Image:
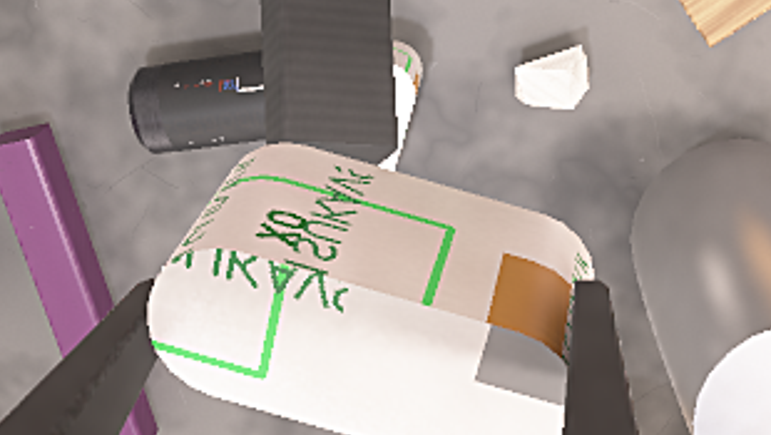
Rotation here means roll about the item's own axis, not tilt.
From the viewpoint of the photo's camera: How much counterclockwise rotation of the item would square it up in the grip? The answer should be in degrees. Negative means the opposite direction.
+17
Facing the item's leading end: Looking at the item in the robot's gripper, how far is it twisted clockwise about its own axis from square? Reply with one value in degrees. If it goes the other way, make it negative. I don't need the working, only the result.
-17
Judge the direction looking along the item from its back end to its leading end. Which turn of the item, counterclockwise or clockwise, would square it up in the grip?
counterclockwise
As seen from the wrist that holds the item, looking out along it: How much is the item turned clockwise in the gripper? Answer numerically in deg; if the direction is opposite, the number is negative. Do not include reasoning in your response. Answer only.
+17
